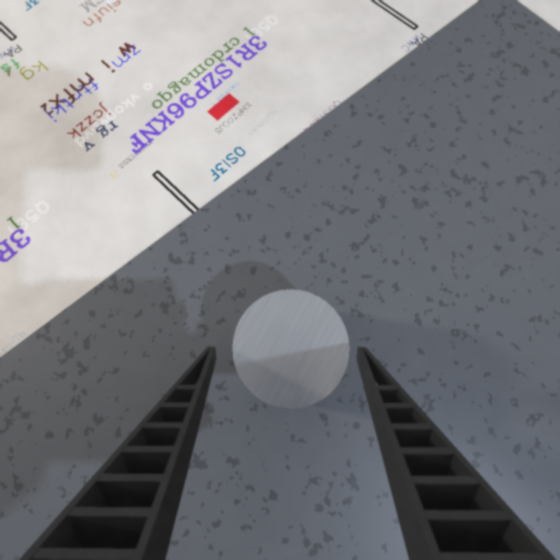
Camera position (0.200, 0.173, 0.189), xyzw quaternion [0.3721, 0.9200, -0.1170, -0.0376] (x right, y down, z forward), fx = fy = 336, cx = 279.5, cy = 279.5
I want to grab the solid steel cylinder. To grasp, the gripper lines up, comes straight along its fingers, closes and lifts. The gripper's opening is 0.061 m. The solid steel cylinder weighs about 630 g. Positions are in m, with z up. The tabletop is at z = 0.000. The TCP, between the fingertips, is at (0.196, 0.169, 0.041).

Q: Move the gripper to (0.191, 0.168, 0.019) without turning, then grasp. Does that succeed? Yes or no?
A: Yes

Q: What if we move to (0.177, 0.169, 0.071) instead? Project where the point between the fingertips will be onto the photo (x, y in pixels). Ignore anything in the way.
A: (325, 311)

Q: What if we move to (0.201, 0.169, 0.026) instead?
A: (279, 360)

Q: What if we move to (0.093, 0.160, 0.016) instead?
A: (407, 210)

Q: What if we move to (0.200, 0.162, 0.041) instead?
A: (267, 346)
